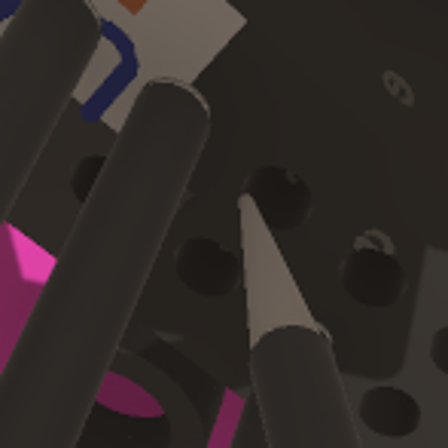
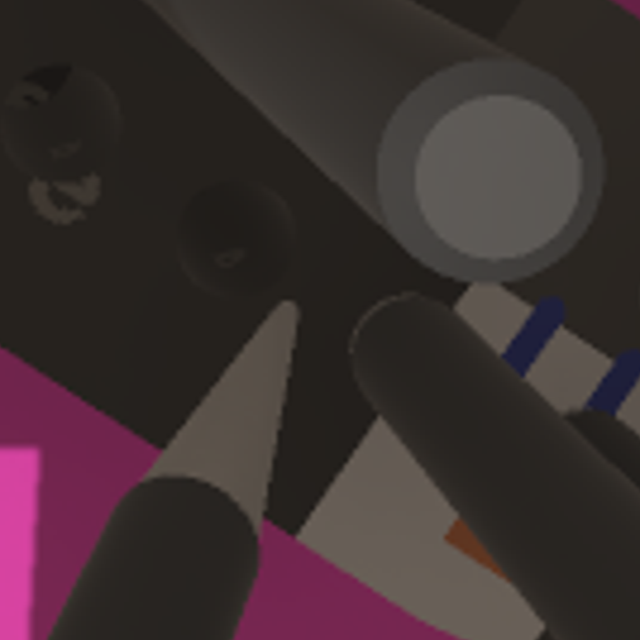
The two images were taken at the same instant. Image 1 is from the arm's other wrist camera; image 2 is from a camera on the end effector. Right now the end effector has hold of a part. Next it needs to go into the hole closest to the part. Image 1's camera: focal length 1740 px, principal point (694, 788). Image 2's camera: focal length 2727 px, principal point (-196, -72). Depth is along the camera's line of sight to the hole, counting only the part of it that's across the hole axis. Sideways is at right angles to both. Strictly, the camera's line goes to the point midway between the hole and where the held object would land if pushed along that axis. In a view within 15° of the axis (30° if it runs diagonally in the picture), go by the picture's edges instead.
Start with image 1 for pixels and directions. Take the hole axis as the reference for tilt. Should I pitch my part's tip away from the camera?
No.
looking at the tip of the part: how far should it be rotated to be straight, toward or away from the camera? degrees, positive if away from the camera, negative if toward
-14°
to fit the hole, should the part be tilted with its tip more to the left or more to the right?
right
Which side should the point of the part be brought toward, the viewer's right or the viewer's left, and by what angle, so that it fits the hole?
The viewer's right, 16°
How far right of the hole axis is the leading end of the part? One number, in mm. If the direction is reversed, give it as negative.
-2.7
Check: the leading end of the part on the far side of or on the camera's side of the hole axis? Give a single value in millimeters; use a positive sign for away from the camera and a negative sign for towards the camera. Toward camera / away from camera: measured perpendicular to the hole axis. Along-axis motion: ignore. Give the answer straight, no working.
-2.3
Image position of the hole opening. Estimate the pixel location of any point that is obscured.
(277, 198)
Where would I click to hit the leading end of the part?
(246, 200)
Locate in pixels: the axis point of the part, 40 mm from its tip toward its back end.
(310, 430)
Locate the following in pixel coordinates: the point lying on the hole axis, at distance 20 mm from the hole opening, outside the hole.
(233, 318)
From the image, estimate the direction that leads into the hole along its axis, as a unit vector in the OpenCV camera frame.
[0.05, -0.77, 0.64]
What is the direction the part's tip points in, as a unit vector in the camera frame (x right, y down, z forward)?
[-0.30, -0.69, 0.66]
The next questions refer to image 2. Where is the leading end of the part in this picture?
(287, 311)
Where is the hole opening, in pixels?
(235, 239)
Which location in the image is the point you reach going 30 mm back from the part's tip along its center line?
(181, 550)
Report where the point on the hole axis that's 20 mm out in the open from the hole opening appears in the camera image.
(298, 319)
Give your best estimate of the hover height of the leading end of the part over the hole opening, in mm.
5.8 mm
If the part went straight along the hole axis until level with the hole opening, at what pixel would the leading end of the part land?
(269, 288)
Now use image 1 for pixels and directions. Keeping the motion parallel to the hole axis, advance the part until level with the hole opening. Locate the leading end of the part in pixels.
(258, 167)
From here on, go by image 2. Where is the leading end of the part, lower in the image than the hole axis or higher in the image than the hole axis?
lower
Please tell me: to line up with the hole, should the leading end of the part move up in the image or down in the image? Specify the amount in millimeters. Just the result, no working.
up, 2.9 mm
